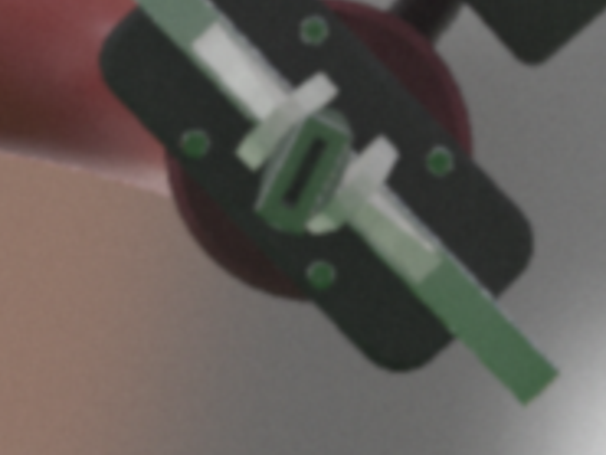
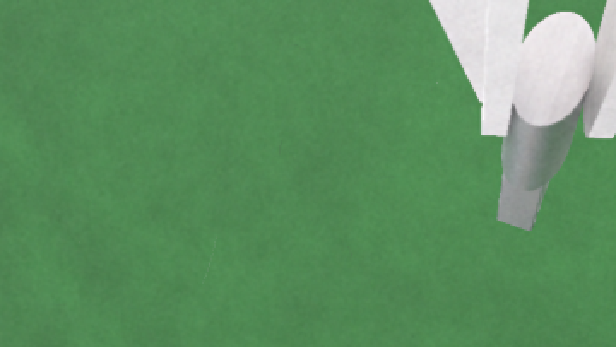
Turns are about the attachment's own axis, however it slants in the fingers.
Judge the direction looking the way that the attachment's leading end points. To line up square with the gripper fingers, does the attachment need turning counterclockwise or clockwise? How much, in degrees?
Counterclockwise, 19°
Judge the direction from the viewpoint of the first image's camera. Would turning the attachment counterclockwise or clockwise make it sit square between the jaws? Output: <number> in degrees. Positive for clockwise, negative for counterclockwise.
19
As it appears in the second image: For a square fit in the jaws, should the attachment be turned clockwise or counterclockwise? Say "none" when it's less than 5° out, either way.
Counterclockwise
